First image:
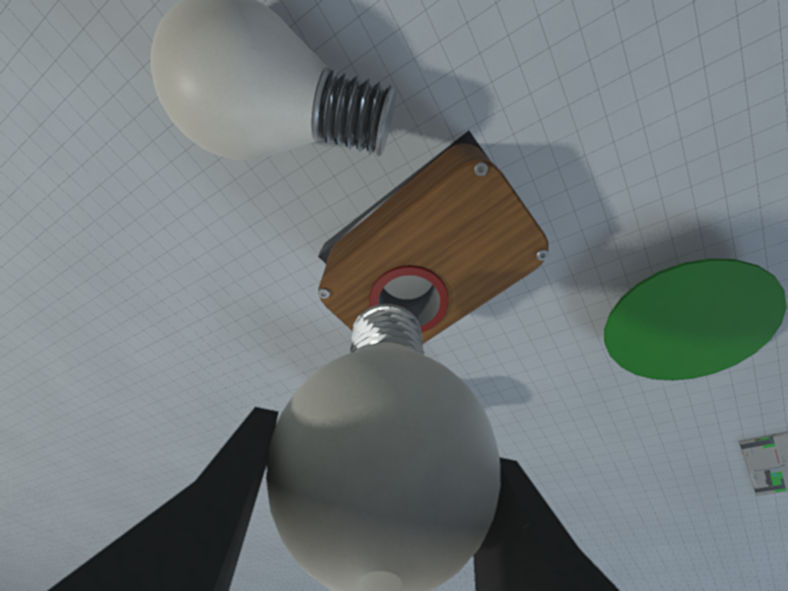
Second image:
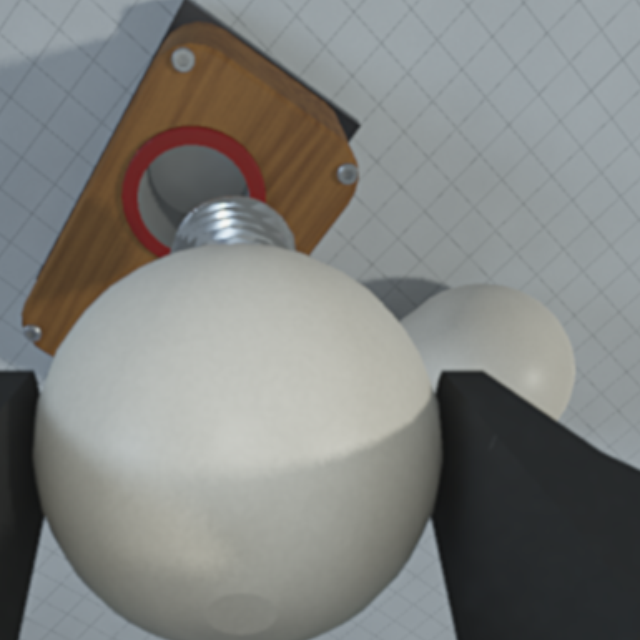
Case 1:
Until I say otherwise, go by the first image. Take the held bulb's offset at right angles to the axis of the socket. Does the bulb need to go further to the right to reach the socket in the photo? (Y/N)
Y
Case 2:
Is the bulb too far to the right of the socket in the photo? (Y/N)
N
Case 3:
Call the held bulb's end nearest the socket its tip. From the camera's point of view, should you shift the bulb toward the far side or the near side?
The far side
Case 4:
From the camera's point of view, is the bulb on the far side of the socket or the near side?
The near side
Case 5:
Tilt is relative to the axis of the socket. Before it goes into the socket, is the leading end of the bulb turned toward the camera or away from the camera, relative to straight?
away
